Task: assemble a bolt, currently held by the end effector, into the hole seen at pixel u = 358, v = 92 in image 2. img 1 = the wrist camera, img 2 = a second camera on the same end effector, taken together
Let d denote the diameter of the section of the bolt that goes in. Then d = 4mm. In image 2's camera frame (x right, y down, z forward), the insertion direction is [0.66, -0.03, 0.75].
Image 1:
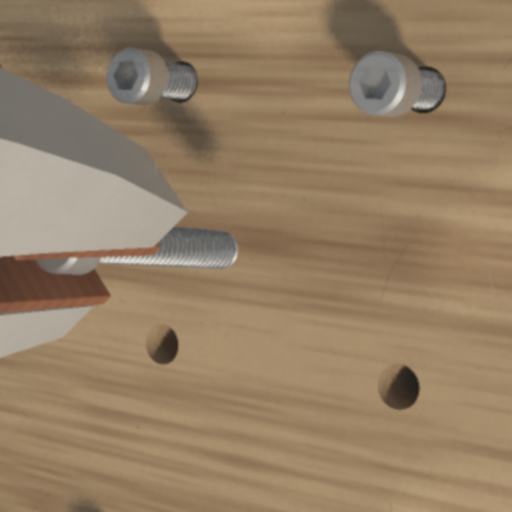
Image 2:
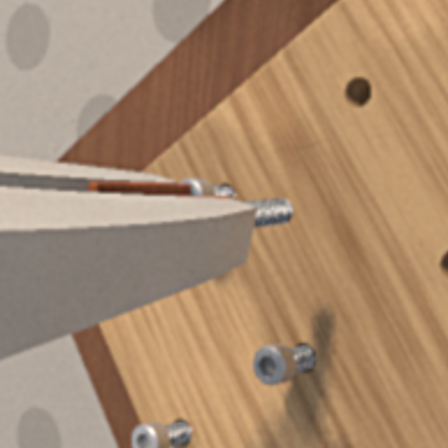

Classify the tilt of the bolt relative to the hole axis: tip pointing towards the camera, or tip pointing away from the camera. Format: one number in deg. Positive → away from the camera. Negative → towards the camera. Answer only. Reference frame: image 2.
-2
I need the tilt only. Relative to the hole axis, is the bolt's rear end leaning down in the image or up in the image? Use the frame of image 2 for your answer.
down
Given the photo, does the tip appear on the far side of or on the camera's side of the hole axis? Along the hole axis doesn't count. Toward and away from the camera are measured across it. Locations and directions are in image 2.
far side
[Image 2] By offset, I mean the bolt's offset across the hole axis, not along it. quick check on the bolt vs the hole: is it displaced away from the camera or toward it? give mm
away from the camera, 2.6 mm
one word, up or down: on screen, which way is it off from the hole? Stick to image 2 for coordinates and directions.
down
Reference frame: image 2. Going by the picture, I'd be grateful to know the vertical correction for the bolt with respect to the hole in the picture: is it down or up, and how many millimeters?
Up, 18.6 mm
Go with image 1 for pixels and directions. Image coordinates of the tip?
[223, 250]
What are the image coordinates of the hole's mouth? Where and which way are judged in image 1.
[398, 386]
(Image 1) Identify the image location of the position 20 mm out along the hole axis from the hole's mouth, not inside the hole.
[296, 405]
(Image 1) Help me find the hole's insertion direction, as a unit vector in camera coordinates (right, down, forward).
[0.66, -0.03, 0.75]
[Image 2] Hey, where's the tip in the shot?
[282, 211]
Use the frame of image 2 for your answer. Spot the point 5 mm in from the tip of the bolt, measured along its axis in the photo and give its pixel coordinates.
[262, 213]
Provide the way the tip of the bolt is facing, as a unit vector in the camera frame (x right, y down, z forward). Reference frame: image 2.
[0.68, -0.08, 0.73]
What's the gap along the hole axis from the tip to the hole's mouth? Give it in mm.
14.5 mm
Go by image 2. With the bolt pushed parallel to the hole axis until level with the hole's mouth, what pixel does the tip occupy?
[334, 210]
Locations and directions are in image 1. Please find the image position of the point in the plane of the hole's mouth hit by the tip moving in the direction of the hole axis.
[298, 247]
